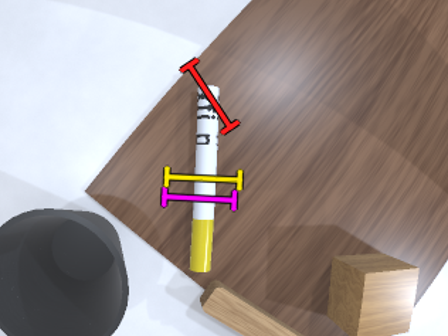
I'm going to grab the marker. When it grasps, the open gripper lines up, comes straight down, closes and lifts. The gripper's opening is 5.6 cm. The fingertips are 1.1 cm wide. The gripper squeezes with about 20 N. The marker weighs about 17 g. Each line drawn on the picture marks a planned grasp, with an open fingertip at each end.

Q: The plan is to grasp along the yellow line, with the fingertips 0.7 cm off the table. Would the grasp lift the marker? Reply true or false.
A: true
